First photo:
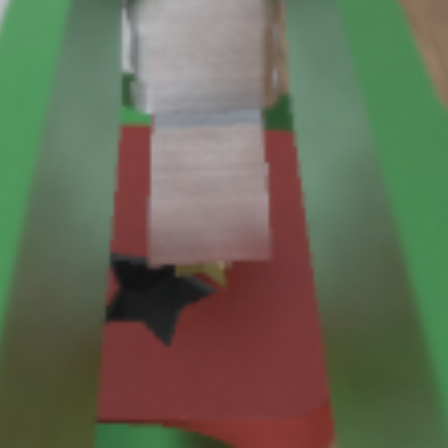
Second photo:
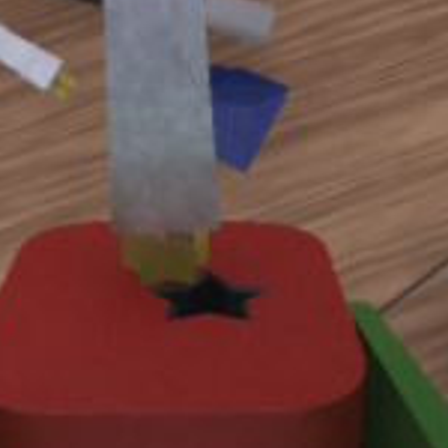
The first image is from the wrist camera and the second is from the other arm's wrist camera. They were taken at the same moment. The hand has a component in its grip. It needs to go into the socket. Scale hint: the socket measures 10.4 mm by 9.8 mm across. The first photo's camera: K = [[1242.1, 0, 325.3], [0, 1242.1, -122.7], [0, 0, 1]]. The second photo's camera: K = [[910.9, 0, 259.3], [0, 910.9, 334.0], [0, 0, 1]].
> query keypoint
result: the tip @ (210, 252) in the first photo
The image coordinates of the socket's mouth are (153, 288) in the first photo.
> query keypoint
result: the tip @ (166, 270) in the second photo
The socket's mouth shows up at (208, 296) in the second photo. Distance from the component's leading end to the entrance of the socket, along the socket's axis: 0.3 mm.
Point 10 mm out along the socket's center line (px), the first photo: (153, 237)
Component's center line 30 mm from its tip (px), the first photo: (205, 68)
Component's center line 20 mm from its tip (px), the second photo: (155, 55)
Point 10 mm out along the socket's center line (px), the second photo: (208, 190)
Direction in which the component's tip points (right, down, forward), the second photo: [0.00, 0.87, 0.49]
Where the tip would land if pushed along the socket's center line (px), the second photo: (166, 273)
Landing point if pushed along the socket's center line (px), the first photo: (210, 253)
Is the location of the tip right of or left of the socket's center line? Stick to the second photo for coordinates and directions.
Left
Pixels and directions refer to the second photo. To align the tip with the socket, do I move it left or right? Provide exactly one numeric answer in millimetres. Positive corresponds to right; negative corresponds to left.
3.8
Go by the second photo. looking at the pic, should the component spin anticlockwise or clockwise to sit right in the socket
clockwise
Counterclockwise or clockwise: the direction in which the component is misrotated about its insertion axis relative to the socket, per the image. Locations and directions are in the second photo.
counterclockwise
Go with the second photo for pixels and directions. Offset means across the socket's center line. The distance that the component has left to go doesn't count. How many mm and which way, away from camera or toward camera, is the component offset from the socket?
5.4 mm away from the camera.
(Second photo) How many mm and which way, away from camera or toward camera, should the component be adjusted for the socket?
5.4 mm toward the camera.
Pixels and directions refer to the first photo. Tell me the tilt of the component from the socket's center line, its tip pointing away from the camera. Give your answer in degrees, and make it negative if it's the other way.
-2
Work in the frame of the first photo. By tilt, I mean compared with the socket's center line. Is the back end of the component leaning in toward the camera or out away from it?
away
